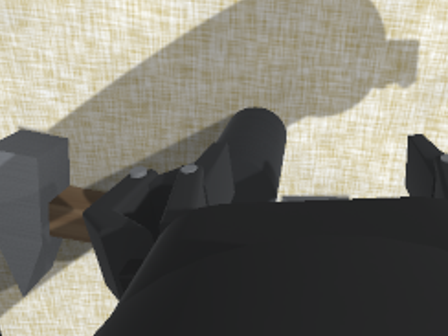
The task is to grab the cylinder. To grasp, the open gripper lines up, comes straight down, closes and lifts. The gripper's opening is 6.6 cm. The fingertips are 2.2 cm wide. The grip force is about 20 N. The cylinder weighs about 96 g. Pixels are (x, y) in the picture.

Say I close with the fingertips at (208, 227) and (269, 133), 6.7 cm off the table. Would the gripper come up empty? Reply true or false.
false
